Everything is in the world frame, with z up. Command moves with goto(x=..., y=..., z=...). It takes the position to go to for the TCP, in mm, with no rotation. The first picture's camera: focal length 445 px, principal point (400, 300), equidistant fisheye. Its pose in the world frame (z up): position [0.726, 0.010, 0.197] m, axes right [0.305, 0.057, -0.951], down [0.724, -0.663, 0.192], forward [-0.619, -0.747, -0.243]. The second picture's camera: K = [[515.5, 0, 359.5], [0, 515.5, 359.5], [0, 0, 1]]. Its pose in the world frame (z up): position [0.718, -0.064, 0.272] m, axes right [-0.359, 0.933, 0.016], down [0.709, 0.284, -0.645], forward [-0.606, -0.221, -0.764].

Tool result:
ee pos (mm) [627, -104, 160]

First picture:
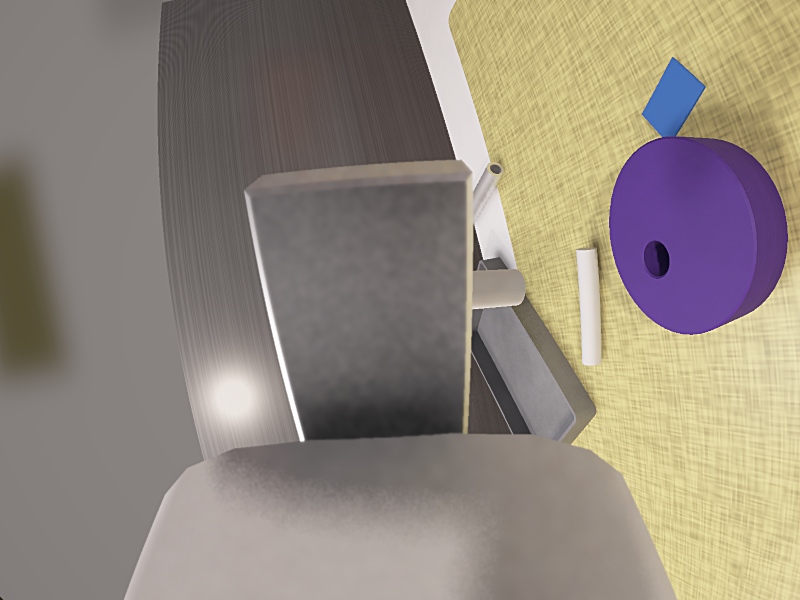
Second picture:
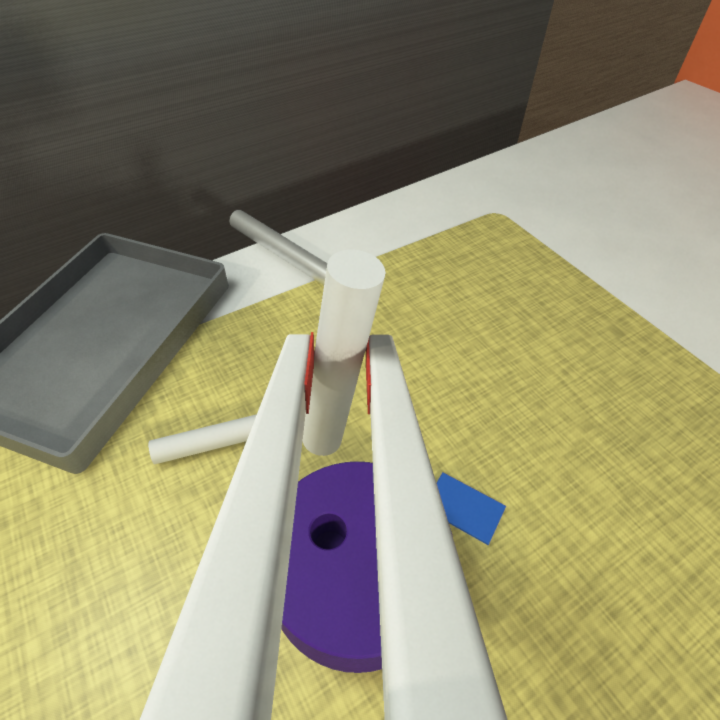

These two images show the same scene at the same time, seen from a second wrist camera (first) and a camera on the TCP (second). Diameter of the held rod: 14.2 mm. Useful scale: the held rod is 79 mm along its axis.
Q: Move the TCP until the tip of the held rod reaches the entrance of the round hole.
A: goto(x=629, y=-103, z=80)
